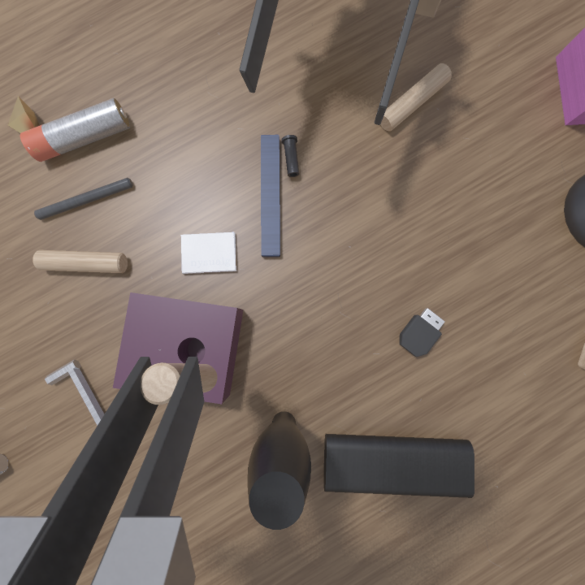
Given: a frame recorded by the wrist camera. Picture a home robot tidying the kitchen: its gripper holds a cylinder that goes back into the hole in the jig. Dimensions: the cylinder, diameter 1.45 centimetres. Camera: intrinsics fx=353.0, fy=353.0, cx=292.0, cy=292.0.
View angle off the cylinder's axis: 14.6°
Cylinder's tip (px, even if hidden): (203,378)

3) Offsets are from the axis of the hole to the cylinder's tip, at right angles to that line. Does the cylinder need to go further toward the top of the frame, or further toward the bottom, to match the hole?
Further toward the top
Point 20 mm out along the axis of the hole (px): (181,354)
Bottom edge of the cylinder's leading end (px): (203,390)
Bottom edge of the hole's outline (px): (191,365)
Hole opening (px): (191,351)

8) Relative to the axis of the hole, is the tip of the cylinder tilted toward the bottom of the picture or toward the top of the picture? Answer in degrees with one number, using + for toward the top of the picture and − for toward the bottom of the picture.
-6.8

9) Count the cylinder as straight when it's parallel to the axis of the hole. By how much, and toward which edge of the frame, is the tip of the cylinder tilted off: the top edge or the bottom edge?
6.8° toward the bottom edge
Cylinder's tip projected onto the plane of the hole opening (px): (220,368)
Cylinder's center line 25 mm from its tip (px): (189,379)

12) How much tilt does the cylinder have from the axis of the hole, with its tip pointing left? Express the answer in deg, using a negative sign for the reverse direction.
-0.7
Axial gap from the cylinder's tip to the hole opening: 41 mm
